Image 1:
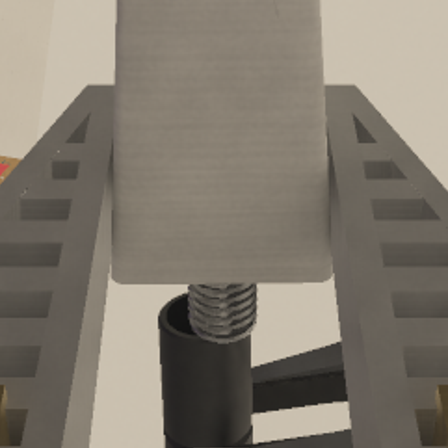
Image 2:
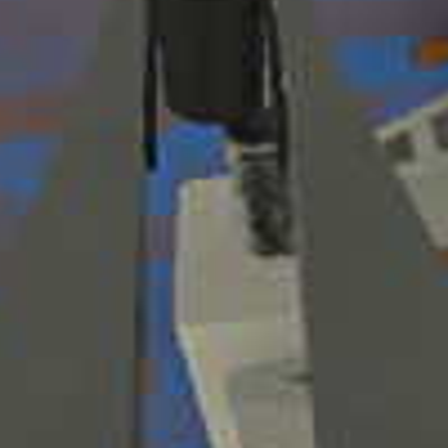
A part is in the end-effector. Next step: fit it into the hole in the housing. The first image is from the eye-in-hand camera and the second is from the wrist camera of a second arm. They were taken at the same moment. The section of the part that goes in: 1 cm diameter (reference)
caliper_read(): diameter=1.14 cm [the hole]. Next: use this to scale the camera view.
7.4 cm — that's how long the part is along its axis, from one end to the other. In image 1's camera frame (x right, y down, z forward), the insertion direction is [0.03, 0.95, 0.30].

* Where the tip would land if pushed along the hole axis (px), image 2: (257, 108)
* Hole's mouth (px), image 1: (203, 313)
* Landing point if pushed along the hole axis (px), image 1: (223, 336)
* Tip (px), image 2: (258, 125)
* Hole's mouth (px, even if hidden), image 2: (213, 95)
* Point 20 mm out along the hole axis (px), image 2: (219, 220)
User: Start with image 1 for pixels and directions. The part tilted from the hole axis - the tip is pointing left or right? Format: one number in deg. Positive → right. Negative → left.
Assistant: -1
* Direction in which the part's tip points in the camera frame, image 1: [0.01, 0.91, 0.42]
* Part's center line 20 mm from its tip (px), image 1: (221, 204)
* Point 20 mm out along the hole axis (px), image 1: (199, 192)
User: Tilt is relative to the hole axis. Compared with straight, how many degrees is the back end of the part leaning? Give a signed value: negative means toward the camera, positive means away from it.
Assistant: -7°
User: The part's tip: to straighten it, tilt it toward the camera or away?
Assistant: Toward, by 7°.
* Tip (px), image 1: (223, 321)
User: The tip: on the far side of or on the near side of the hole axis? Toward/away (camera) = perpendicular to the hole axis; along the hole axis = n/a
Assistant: Near side
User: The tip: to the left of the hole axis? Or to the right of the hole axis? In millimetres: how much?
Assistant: Right, 2.8 mm
